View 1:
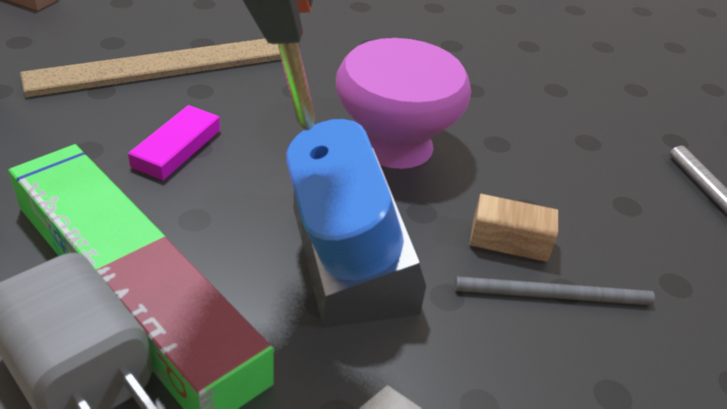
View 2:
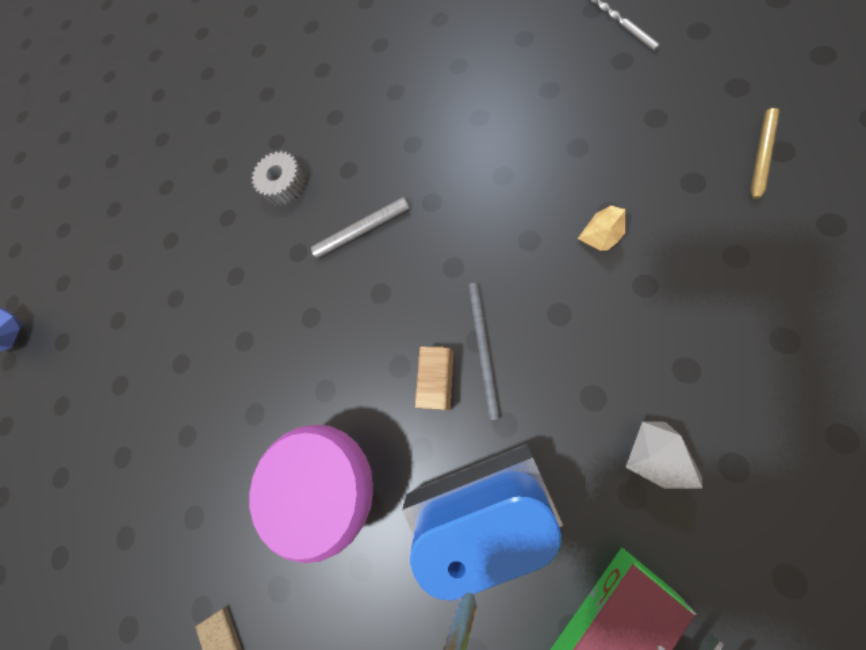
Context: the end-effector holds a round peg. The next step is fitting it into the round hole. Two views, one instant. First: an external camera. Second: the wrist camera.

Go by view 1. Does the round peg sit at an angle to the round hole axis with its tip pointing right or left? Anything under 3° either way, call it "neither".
Left
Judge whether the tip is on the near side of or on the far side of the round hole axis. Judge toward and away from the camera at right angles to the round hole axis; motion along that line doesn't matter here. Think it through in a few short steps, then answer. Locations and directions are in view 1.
View 1: tip at (308, 128), round hole at (319, 152)
View 2: tip at (470, 596), round hole at (456, 569)
Let g be the gap along the axis, d the offset away from view 1's camera, and s the offset to the right in view 1
s ≈ -0.3 mm
In view 1 it looks 8.0 mm out along the axis: 0.77 g + 0.63 d = 8.0
In view 2 it looks 4.2 mm across the axis (right is positive): -0.89 d - 0.46 s = 4.2
Solving: g = 14.1 mm, d = -4.6 mm
=> Near side
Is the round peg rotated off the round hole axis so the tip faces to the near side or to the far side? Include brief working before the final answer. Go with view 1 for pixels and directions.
If it were straight, the round peg would be seen about 53° from end-on
It's seen about 64° from end-on
Its rear end leans 64 - 53 = 11° to the far side, so its tip points to the near side
=> Near side
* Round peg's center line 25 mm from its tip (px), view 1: (289, 50)
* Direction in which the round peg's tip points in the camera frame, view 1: [0.17, 0.83, 0.54]
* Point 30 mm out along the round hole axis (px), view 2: (455, 647)
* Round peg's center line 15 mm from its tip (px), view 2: (458, 635)
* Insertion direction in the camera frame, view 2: [0.07, -0.06, 1.00]
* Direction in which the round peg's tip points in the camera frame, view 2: [0.30, -0.03, 0.95]
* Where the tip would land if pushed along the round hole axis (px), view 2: (468, 565)
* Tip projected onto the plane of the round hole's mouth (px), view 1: (321, 161)
